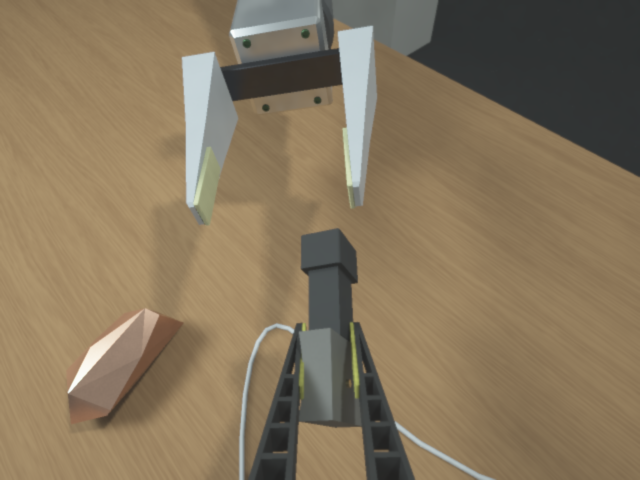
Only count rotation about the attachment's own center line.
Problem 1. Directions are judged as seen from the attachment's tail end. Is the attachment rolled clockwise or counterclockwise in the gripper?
counterclockwise
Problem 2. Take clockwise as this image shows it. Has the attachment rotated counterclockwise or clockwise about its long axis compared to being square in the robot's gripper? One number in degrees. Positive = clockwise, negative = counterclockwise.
-20
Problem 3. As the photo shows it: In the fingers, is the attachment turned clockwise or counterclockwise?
counterclockwise
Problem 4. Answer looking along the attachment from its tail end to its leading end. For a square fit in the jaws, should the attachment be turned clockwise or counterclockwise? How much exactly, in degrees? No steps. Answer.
clockwise, 20 deg
